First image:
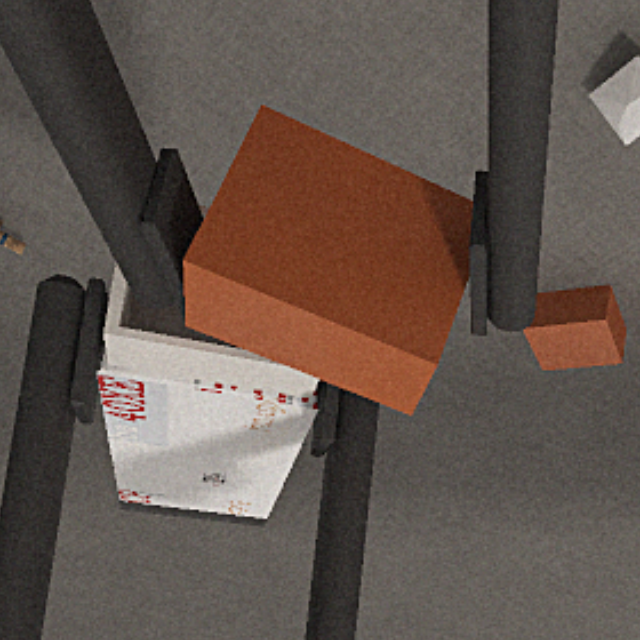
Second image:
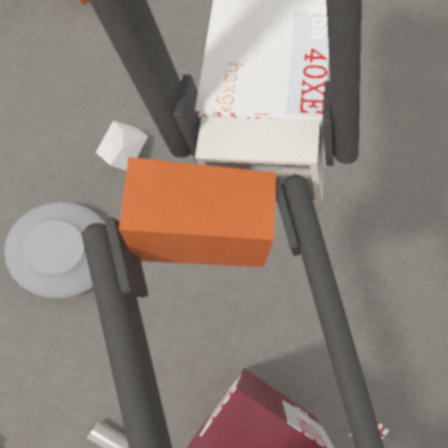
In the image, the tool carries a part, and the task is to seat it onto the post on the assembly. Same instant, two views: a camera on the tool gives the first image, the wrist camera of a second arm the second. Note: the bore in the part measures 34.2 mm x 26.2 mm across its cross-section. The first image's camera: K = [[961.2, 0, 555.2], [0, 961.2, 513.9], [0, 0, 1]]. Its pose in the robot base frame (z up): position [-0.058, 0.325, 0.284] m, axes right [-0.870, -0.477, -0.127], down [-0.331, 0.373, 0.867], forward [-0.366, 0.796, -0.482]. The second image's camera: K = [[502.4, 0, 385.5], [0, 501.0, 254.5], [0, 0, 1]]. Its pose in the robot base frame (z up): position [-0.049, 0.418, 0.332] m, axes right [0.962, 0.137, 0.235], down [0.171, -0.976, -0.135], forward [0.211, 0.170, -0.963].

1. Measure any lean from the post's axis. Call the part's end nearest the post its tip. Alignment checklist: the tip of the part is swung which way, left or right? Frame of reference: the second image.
left

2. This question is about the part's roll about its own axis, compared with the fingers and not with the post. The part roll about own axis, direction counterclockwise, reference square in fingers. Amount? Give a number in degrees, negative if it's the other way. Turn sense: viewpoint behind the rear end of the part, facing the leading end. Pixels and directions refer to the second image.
-13

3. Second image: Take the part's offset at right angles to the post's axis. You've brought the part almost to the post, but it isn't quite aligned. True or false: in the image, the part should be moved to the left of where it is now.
False

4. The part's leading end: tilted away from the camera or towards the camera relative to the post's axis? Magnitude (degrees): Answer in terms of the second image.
towards, 3°

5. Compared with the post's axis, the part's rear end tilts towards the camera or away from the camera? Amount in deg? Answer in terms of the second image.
away, 3°

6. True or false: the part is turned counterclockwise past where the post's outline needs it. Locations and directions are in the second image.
False
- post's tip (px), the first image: (226, 282)
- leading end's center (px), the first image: (332, 299)
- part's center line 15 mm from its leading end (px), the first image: (344, 250)
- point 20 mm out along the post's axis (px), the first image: (235, 221)
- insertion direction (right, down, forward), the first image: [-0.37, 0.21, 0.91]
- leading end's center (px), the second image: (205, 186)
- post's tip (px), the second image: (263, 182)
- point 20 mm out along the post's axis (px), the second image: (257, 245)
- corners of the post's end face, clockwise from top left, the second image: (195, 157), (316, 162), (321, 202), (218, 199)
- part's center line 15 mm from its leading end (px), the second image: (202, 235)
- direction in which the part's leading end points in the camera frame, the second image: [-0.03, -0.96, 0.28]
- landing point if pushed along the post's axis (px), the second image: (206, 179)
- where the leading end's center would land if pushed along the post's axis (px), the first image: (330, 304)
